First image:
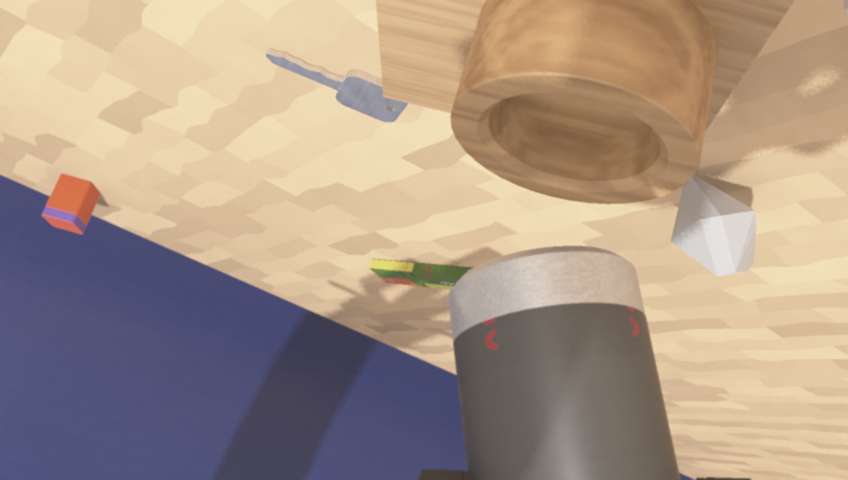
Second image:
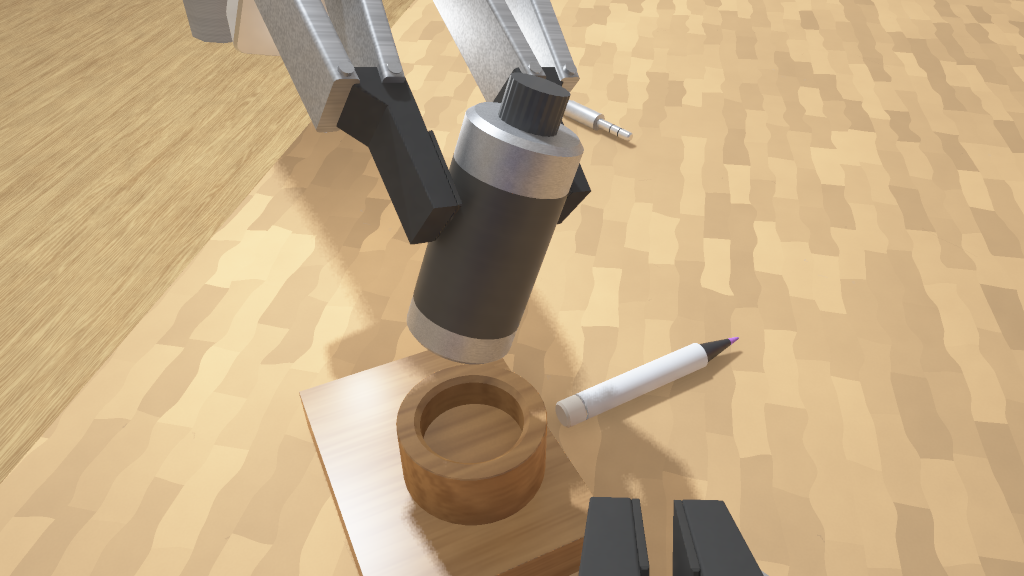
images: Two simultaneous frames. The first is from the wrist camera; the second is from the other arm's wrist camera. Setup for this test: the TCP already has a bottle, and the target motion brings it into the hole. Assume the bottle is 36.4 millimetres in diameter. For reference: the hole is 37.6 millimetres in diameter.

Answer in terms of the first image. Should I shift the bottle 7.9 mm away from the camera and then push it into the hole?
Not yet. Swing the bottle's tail end 21° left, pivoting on its leading end. Then make that move, and slide it straight in.
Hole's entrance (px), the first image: (570, 147)
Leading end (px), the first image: (539, 278)
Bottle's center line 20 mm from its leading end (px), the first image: (555, 379)
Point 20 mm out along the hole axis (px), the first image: (550, 229)
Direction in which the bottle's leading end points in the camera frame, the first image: [-0.10, -0.92, 0.39]
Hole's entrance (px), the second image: (471, 417)
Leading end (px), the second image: (457, 335)
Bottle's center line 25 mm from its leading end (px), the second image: (478, 272)
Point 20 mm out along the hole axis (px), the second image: (469, 378)
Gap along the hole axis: 33.9 mm
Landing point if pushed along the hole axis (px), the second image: (462, 402)
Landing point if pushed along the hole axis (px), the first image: (574, 129)
